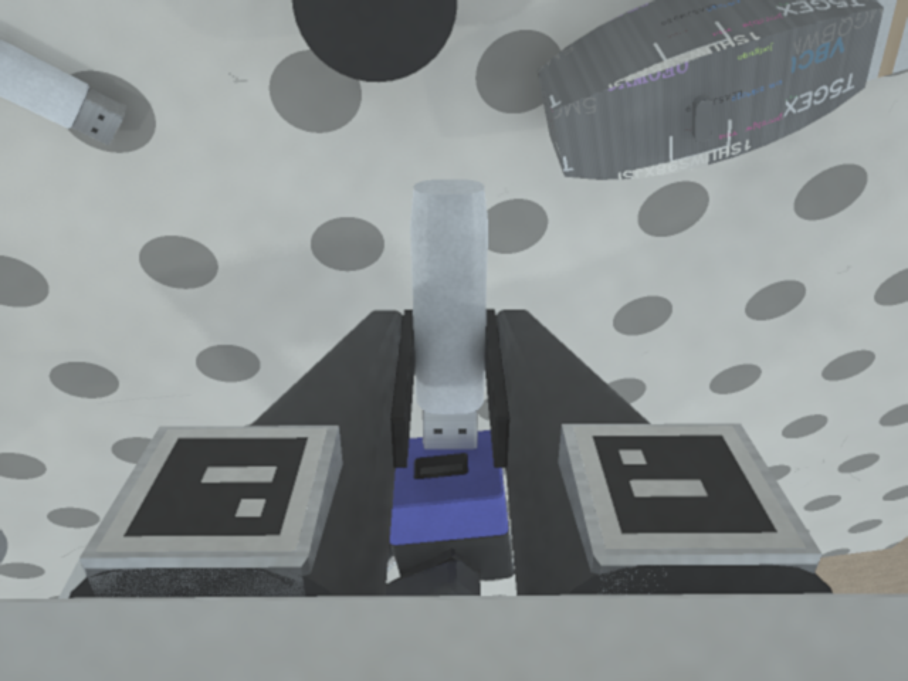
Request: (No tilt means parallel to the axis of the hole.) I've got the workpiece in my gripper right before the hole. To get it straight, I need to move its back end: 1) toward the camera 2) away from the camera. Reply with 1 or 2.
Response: 1

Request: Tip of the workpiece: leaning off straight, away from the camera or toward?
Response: Toward

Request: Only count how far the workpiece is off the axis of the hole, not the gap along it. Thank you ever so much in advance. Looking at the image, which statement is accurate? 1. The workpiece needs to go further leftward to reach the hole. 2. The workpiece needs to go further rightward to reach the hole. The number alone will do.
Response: 1

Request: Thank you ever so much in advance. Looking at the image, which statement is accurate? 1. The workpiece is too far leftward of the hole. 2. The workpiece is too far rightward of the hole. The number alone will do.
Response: 2

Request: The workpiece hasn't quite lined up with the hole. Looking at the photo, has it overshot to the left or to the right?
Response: It has overshot to the right.

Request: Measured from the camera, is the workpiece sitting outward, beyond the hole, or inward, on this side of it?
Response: Outward

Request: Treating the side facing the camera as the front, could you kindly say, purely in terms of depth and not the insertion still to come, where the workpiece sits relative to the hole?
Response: Behind it

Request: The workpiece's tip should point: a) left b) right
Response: b

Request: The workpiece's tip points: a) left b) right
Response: a

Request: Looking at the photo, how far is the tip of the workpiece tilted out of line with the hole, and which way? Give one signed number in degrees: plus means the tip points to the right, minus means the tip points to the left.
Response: -8°
